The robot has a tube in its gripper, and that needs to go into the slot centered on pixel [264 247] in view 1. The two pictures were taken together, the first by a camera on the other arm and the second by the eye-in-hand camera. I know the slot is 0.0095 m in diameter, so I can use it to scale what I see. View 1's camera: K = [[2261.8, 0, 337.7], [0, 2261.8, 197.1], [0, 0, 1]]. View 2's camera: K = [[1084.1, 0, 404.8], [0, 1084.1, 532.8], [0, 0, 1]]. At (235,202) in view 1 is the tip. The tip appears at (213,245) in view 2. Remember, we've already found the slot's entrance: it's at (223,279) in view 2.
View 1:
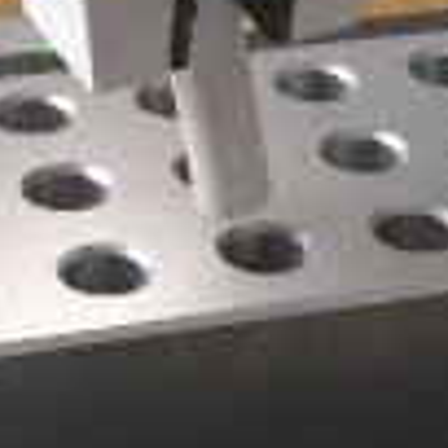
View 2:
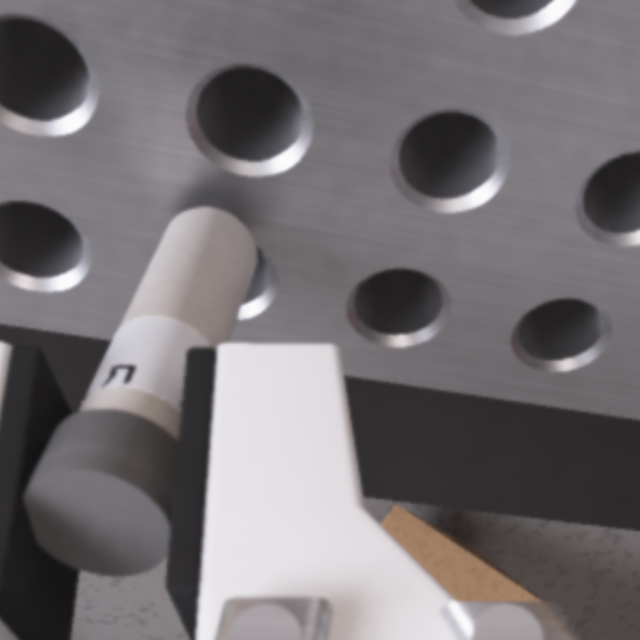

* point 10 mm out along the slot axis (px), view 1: (268,172)
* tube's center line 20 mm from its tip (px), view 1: (205,45)
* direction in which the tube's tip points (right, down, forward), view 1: [0.15, 0.88, 0.45]
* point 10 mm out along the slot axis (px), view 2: (218,349)
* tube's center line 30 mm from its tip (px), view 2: (129,447)
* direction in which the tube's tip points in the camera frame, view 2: [0.09, -0.70, 0.70]
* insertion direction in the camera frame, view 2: [-0.05, -0.82, 0.58]
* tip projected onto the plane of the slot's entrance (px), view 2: (214,228)
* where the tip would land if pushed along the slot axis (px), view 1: (235,221)
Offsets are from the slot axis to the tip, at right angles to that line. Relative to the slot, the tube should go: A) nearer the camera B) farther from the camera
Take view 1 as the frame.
A
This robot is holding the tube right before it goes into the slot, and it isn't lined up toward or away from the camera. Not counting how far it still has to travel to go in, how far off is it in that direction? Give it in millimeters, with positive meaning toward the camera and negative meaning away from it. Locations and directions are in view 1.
-5.5 mm
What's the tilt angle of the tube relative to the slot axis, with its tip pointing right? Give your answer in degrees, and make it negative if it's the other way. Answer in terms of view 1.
12
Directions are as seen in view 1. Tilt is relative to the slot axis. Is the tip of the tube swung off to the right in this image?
Yes.
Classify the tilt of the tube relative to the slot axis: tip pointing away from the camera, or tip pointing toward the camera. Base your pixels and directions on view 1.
toward
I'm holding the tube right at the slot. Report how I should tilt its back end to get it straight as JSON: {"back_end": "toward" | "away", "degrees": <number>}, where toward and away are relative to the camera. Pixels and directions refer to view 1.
{"back_end": "toward", "degrees": 4}
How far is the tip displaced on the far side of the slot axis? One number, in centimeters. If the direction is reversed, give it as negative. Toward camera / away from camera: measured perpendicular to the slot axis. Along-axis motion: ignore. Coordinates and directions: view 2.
-0.64
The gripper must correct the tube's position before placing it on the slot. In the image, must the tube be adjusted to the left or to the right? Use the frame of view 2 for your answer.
To the right
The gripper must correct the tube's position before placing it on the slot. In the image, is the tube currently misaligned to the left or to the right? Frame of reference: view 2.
To the left
